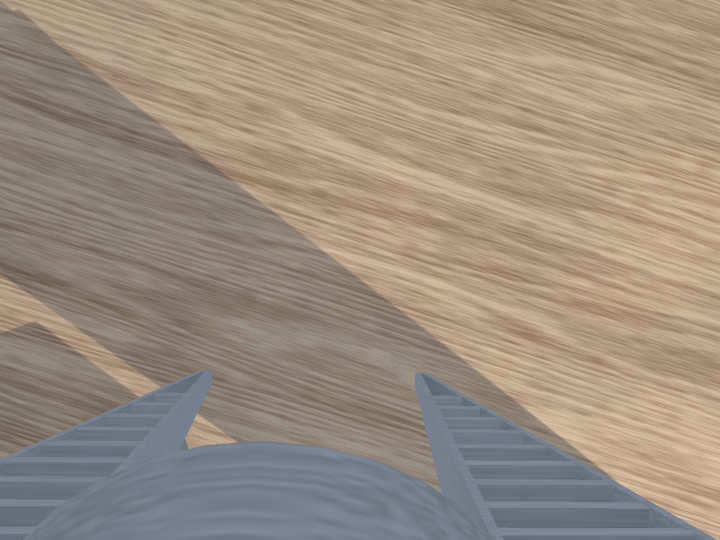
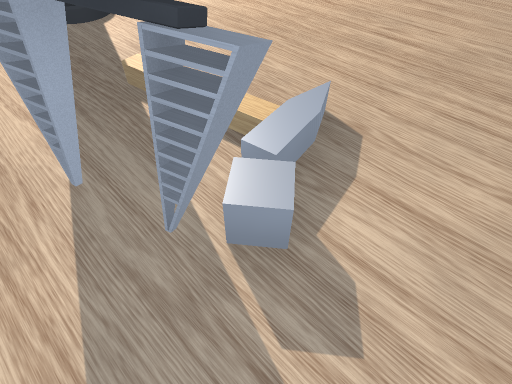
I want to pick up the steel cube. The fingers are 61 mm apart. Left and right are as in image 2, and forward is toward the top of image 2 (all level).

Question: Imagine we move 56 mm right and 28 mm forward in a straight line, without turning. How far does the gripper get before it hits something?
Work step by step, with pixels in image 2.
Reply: Path of the gripper's tip: [121, 205] to [232, 168]
Height above the table: 31 mm to 31 mm
After 23 mm, a finger hits the steel cube at [222, 203].
Answer: About 23 mm
